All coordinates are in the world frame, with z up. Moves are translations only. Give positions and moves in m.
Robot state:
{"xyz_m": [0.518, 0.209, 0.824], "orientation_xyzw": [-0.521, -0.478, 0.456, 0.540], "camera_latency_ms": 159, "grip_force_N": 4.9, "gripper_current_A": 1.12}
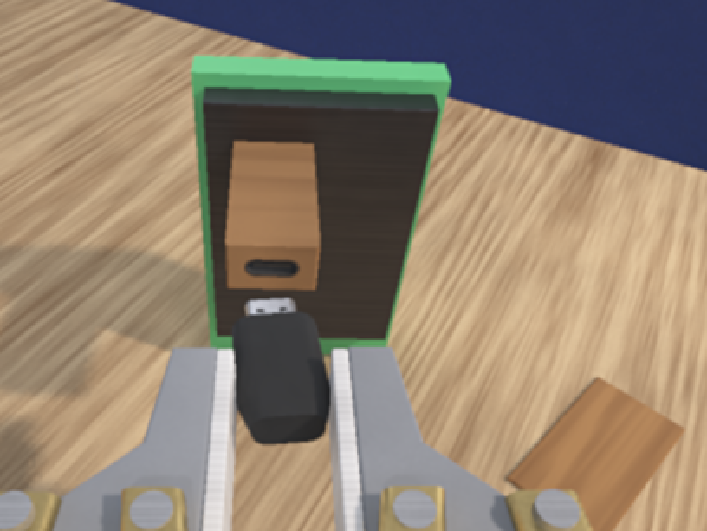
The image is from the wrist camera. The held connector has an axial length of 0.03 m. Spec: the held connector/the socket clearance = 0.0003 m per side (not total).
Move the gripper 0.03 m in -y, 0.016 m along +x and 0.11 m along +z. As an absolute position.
[0.534, 0.179, 0.934]
